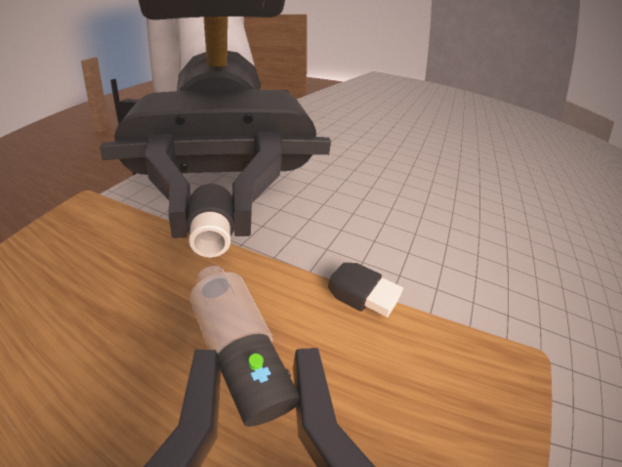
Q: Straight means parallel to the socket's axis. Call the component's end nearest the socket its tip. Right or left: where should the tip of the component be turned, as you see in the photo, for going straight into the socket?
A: right
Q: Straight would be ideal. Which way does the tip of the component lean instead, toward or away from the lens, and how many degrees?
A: Toward the lens, 2.5°
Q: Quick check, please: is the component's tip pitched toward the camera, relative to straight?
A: Yes
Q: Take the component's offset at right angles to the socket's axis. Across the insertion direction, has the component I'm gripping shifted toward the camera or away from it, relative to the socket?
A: It has shifted away from the camera.
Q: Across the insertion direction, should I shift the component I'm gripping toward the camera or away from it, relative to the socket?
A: I should shift it toward the camera.
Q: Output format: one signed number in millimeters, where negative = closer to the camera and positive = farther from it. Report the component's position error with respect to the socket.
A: 4.4
